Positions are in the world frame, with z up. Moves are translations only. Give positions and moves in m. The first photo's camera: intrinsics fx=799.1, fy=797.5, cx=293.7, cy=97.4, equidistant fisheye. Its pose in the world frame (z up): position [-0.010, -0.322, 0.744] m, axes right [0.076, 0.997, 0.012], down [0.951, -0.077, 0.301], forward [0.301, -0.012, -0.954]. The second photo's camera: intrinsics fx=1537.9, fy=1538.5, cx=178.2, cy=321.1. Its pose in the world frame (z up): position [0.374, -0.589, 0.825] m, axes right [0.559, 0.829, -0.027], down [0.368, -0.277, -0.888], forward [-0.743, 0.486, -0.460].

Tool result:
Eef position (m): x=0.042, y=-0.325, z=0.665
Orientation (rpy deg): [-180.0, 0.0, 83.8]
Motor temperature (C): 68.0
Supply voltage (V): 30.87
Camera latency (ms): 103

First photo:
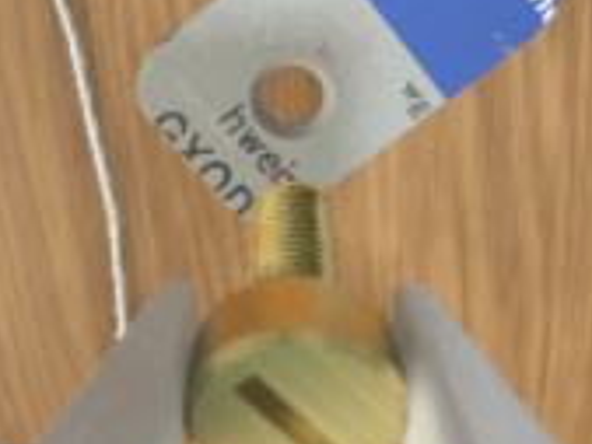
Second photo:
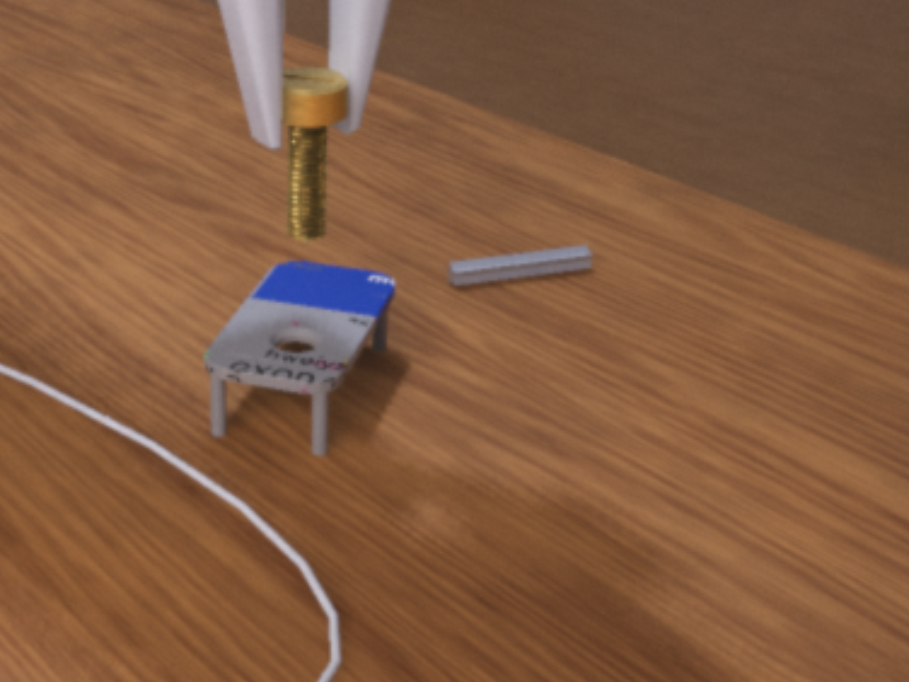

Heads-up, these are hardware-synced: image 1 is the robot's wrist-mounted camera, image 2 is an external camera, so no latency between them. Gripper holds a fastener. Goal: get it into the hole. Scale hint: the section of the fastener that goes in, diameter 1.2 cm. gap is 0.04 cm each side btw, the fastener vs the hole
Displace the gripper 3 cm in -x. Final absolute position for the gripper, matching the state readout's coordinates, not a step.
x=0.012, y=-0.325, z=0.665

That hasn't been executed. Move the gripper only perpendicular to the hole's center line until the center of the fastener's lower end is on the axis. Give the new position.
x=0.036, y=-0.324, z=0.665
